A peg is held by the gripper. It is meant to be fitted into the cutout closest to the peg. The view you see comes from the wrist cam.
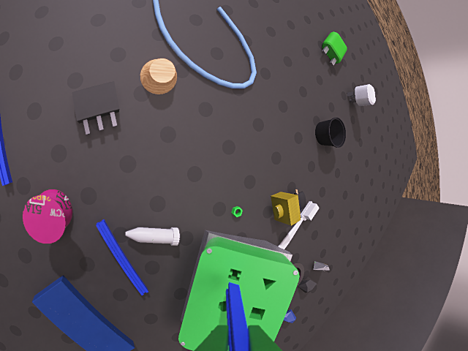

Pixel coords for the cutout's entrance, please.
[234, 275]
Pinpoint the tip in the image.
[232, 288]
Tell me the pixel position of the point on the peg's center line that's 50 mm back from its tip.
[236, 323]
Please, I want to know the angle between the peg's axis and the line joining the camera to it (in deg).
25 degrees
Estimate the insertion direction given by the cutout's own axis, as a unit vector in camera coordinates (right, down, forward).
[-0.02, 0.08, 1.00]
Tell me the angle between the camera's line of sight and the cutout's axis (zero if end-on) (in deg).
20 degrees
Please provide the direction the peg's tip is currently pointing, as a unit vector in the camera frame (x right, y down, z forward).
[-0.07, 0.07, 1.00]
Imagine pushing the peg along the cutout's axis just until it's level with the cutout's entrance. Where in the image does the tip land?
[232, 279]
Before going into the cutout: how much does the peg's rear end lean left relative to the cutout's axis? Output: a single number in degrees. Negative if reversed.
-3
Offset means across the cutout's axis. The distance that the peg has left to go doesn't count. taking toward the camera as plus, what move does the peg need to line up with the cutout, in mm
+4 mm
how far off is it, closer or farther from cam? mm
farther, 4 mm
